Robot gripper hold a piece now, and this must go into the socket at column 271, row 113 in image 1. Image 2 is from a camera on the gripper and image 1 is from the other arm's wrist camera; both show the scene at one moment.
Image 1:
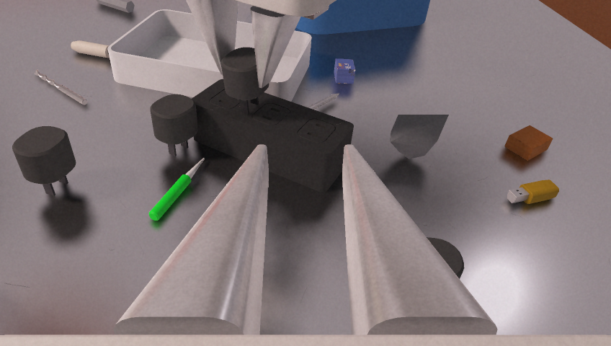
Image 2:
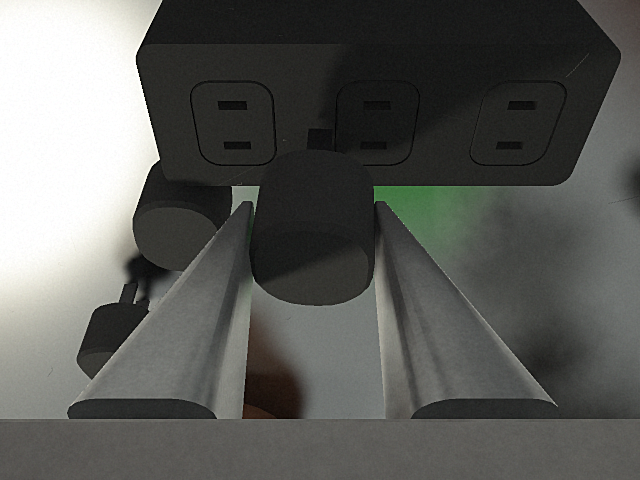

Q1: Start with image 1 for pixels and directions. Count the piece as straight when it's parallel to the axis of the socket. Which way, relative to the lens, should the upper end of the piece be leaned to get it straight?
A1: Away from the lens
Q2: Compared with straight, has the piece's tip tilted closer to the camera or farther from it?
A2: Farther from the camera.
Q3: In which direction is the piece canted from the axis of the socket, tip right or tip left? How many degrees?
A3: right, 6 degrees
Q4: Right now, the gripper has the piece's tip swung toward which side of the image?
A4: Right
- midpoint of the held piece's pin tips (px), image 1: (250,108)
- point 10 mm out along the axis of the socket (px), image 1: (271,102)
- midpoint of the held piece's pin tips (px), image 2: (320,148)
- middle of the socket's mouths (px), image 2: (375,126)
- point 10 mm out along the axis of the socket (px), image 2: (378,148)
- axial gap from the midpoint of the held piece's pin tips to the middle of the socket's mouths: 2 mm
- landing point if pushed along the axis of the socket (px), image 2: (320,143)
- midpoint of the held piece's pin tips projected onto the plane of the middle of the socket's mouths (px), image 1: (250,110)
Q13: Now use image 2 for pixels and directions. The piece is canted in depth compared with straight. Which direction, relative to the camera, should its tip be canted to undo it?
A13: Away from the camera
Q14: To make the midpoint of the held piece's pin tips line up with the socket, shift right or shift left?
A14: right
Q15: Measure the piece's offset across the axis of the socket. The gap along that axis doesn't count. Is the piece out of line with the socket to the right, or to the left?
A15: left
